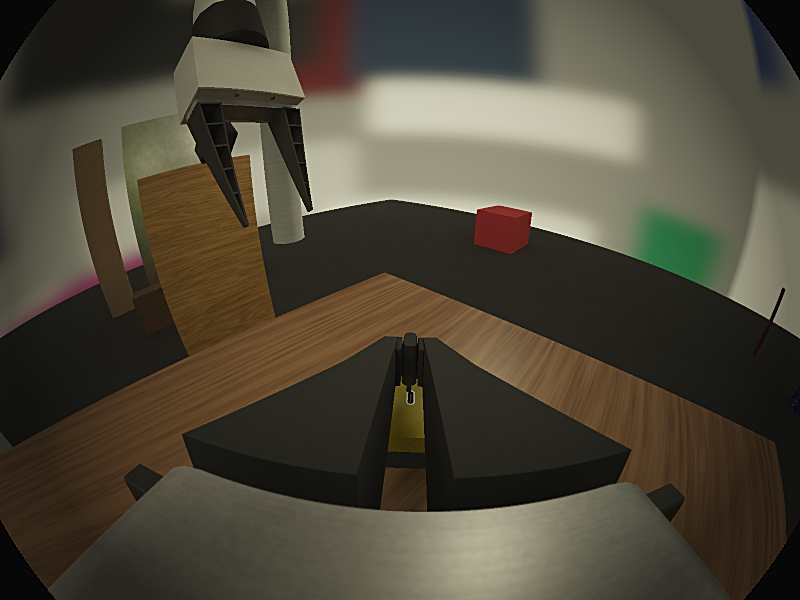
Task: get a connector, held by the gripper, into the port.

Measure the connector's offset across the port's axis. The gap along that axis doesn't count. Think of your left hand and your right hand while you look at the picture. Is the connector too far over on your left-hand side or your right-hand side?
It's too far over on the left-hand side.
